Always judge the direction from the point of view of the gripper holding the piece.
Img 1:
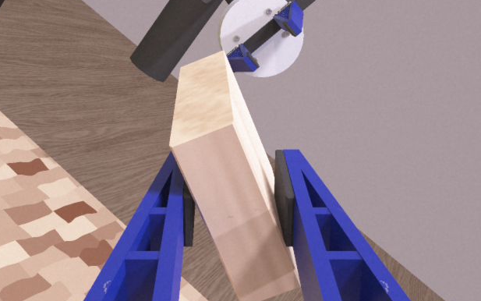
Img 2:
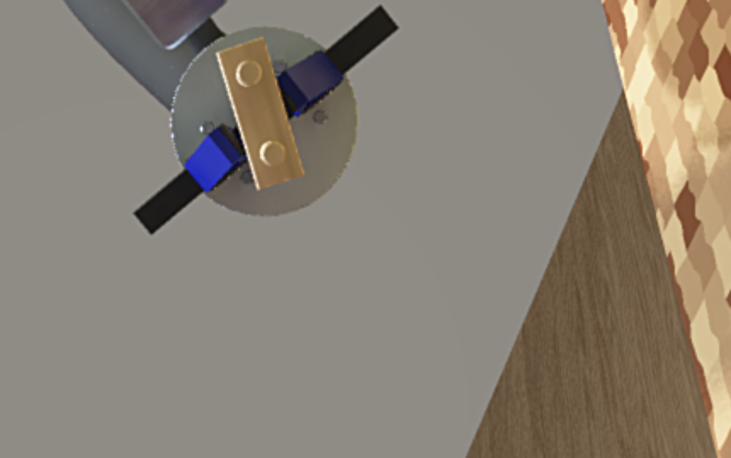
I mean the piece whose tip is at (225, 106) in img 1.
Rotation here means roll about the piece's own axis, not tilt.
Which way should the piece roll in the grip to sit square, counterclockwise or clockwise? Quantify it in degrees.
22° clockwise
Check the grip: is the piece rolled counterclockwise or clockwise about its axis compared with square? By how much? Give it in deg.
22° counterclockwise
